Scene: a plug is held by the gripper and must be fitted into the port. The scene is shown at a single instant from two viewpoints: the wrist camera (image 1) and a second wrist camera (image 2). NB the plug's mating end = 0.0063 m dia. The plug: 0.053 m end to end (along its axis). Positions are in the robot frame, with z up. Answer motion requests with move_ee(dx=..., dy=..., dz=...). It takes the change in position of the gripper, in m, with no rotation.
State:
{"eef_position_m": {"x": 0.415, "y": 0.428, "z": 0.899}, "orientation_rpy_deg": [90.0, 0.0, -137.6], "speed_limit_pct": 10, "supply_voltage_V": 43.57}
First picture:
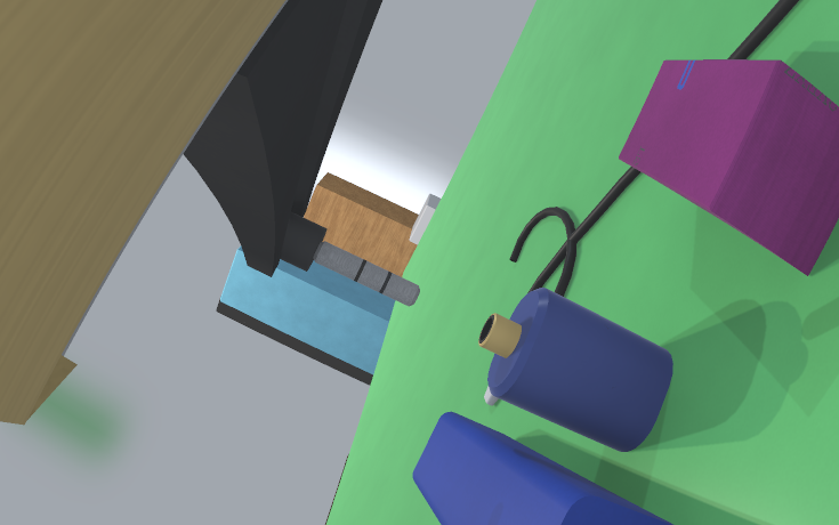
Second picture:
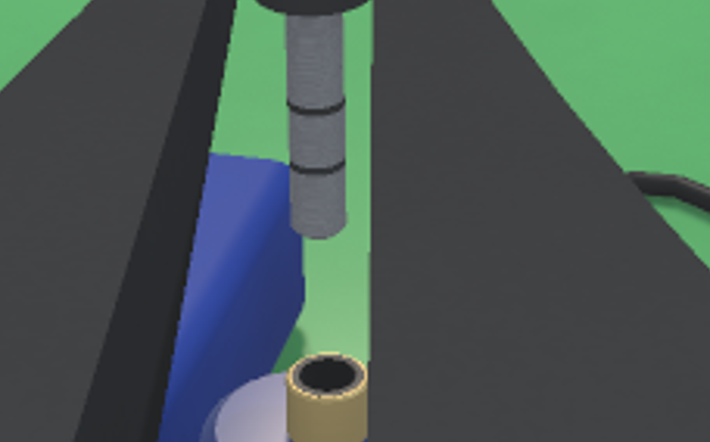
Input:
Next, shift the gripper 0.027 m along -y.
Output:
move_ee(dx=0.000, dy=-0.027, dz=0.000)
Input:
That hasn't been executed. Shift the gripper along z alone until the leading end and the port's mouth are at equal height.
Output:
move_ee(dx=0.000, dy=0.000, dz=-0.022)
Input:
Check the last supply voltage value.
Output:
43.57 V
